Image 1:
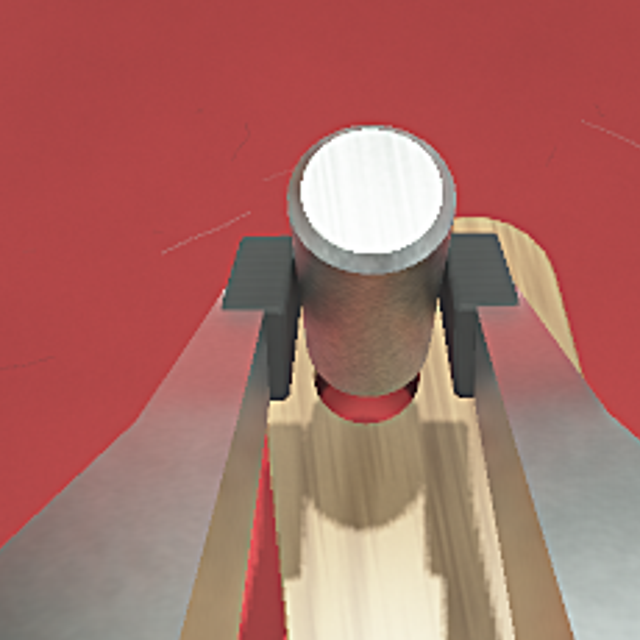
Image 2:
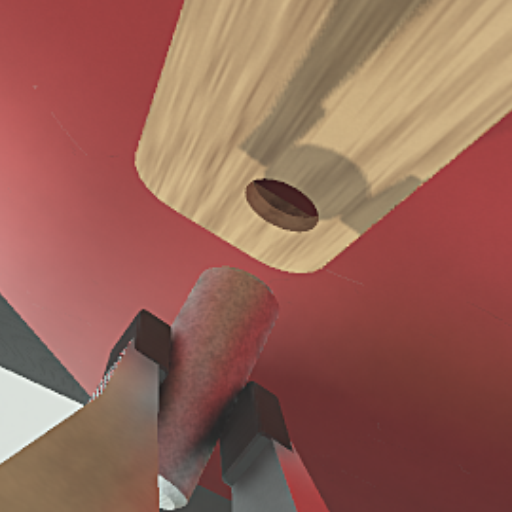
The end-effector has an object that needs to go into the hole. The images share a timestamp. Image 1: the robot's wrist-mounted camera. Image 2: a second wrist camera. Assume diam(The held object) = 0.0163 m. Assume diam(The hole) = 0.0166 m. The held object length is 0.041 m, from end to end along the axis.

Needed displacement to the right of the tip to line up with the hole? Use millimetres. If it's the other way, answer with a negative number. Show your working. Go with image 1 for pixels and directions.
Tip at (368, 340), hole at (366, 373)
Gap along the axis ≈ 24.1 mm
Pushed straight in, it lands at (369, 411)
Its miss has a component of 1.9 px to the right
Scale that way ≈ 6.48 px/mm
Offset = 1.9 / 6.48 = 0.3 mm
Answer: -0.3
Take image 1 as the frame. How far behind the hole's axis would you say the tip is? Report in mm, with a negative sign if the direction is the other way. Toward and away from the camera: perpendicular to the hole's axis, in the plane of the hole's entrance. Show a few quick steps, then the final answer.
Image 1: tip at (368, 340), hole at (366, 373)
Image 2: tip at (241, 290), hole at (281, 206)
Let g be the gap along the axis, d the offset away from image 1's camera, and s the offset to the right in image 1
s ≈ 0.3 mm
In image 1 it looks 4.3 mm out along the axis: 0.41 g + 0.91 d = 4.3
In image 2 it looks 17.1 mm out along the axis: 0.85 g + 0.52 d - 0.12 s = 17.1
Solving: g = 23.8 mm, d = -6.0 mm
Answer: -6.0
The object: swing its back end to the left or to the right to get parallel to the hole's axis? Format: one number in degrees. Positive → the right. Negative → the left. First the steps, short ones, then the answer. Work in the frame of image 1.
Tip at (368, 340)
30 mm back along its center line: (370, 241)
If it were straight, that would be at (365, 215)
The difference has a component of 4.7 px to the right
At about 9.47 px/mm, that's 4.7 / 9.47 = 0.5 mm
Its back end leans asin(0.5 / 30) = 1° that way, so its tip points to the left
Answer: -1
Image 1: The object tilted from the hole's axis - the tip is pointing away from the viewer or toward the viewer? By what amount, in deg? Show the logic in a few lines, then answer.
If it were straight, the object would be seen about 26° from end-on
It's seen about 20° from end-on
Its back end leans 26 - 20 = 6° toward the viewer, so its tip points away from the viewer
Answer: 6° away
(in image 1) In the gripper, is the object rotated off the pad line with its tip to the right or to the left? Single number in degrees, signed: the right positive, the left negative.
-1
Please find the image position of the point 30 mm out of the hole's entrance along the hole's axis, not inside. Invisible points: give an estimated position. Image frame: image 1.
(364, 277)
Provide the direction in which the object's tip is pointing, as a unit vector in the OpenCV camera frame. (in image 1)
[0.00, 0.40, 0.91]
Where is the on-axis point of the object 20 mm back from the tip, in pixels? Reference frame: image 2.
(195, 378)
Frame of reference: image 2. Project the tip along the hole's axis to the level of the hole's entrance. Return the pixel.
(294, 194)
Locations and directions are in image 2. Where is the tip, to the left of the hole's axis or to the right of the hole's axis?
right
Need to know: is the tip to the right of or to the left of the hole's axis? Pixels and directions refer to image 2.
right
